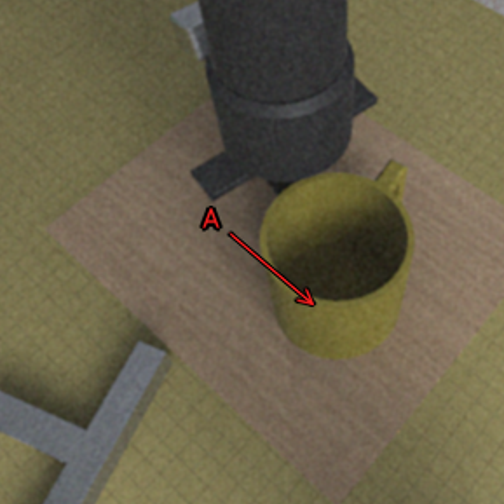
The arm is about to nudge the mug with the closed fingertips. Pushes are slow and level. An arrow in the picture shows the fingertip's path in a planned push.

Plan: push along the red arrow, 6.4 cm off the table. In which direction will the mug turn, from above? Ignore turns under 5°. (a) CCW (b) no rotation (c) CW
a
